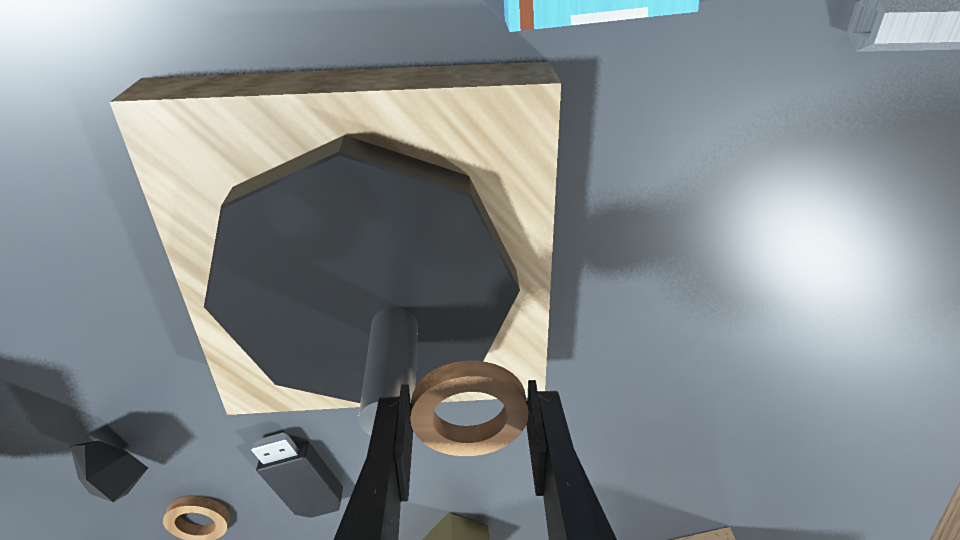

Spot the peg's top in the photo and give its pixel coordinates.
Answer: (386, 420)

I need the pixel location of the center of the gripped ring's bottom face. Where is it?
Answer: (468, 401)

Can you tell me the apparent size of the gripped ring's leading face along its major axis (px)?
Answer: 114

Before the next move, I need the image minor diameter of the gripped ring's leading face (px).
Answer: 79

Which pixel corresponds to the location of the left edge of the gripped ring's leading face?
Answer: (411, 401)

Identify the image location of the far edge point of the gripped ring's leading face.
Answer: (465, 438)

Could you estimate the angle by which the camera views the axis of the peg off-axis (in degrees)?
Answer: 48

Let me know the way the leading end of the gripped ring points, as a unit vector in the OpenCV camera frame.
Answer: [-0.06, -0.58, 0.81]

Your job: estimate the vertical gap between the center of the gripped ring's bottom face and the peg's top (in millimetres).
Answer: 2.0

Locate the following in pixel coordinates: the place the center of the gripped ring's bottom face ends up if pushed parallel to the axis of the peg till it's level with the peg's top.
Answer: (468, 394)

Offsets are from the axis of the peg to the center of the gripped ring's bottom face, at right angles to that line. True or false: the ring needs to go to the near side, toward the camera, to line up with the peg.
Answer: False

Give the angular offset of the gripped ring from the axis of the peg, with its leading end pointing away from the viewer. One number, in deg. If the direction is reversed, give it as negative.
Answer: -1

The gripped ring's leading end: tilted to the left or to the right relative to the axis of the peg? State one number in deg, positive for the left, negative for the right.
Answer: +1
